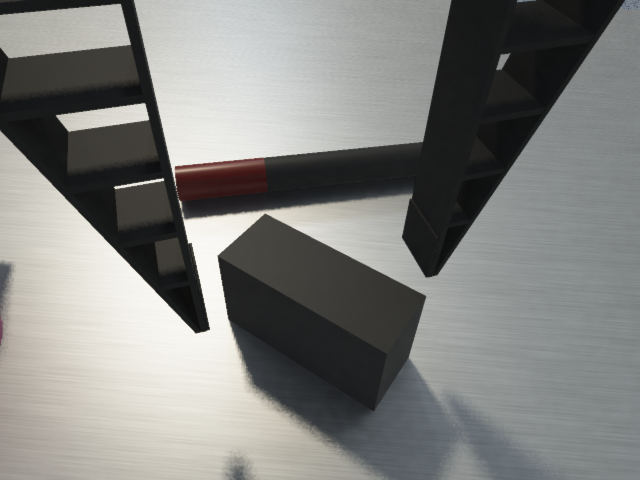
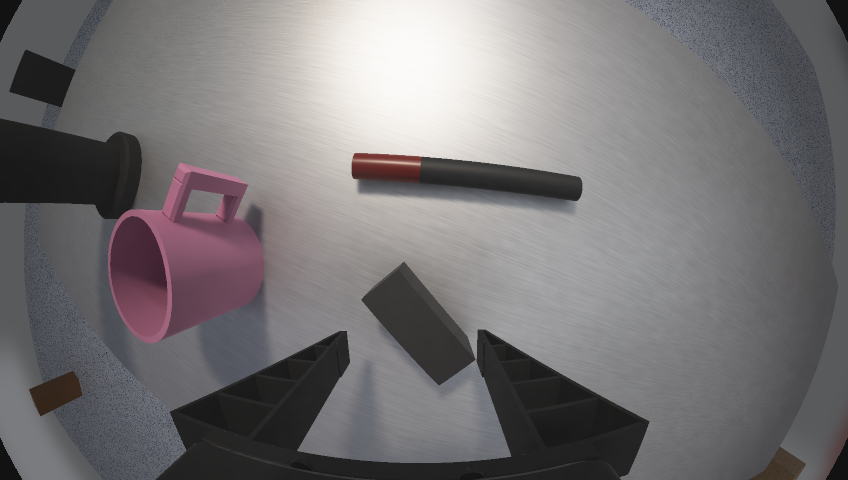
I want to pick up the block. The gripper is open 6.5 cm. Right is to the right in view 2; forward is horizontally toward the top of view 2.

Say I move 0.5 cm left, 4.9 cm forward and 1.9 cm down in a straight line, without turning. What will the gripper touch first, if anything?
Nothing
